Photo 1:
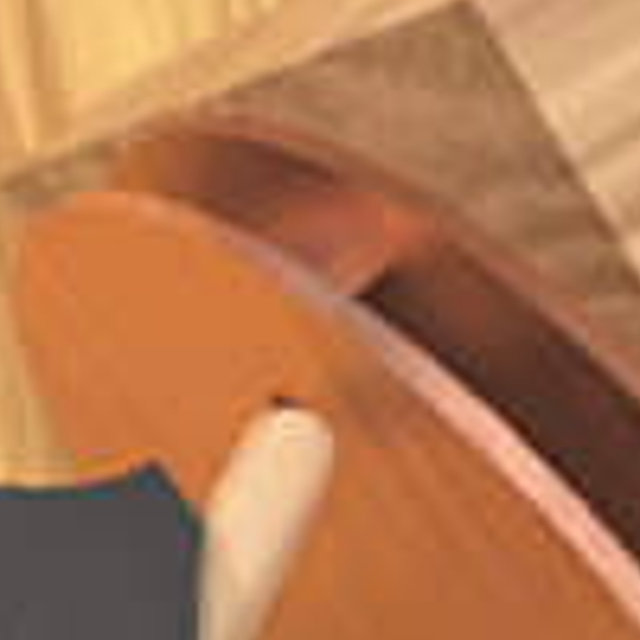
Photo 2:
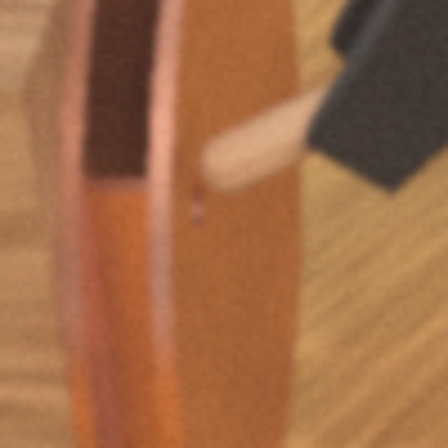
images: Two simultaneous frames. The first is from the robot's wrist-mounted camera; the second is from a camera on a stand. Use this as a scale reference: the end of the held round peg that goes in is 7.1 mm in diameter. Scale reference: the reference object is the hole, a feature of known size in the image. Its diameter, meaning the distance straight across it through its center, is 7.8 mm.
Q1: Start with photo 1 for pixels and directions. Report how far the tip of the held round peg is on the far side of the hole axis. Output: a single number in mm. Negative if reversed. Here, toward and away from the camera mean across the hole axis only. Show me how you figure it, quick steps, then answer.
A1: Photo 1: leading end at [306, 423], hole at [303, 430]
Photo 2: leading end at [204, 176], hole at [198, 202]
Let g be the gap along the axis, d the offset away from photo 1's camera, and s the offset downward in photo 1
s ≈ -0.3 mm
In photo 1 it looks -0.5 mm out along the axis: 0.93 g + 0.36 d = -0.5
In photo 2 it looks -3.3 mm across the axis (down is positive): 0.62 d - 0.78 s = -3.3
Solving: g = 1.7 mm, d = -5.7 mm
Final answer: -5.7

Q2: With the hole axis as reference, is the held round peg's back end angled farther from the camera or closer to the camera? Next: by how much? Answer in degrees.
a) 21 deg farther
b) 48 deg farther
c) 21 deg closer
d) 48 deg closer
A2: c

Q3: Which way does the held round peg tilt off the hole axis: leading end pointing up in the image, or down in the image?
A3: Up

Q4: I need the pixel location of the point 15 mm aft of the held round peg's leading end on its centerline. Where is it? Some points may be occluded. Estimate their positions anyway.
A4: [230, 567]

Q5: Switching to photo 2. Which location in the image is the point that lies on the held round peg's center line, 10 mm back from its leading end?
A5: [275, 141]

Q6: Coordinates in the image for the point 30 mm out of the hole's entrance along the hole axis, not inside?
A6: [437, 204]

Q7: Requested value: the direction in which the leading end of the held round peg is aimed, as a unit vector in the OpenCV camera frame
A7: [-0.87, 0.40, 0.30]

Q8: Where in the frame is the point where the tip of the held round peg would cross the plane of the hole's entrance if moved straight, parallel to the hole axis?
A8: [191, 176]

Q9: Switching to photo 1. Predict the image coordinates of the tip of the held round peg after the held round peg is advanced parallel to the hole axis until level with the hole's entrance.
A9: [320, 410]
